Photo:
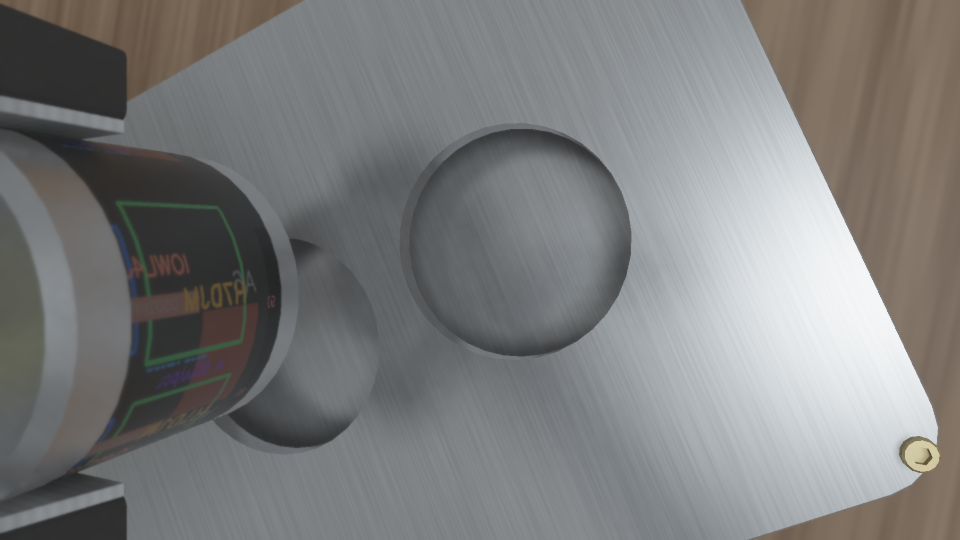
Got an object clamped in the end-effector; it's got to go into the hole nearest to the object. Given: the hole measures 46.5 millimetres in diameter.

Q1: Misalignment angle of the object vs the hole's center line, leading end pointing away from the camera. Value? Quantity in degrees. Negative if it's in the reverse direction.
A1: -3
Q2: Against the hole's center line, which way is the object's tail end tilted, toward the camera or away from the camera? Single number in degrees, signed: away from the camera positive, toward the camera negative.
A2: 3
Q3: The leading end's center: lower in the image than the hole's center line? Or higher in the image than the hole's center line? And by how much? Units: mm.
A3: higher, 12.9 mm
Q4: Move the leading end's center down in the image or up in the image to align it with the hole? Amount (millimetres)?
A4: down, 12.9 mm
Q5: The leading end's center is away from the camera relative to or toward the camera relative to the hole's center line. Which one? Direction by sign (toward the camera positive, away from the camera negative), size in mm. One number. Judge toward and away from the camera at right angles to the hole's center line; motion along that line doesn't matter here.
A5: 1.8
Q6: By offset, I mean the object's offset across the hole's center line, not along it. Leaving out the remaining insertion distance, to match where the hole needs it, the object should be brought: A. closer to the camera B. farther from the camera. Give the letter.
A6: B
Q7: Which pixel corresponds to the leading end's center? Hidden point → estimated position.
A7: (189, 288)
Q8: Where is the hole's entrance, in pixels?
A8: (277, 345)
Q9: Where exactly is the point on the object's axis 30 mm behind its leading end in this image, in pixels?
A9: (38, 305)
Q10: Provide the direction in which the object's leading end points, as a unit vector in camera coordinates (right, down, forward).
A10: [0.29, -0.05, 0.96]
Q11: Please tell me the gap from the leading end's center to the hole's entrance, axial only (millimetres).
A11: 29.7 mm
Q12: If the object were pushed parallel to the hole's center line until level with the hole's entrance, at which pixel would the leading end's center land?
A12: (279, 284)
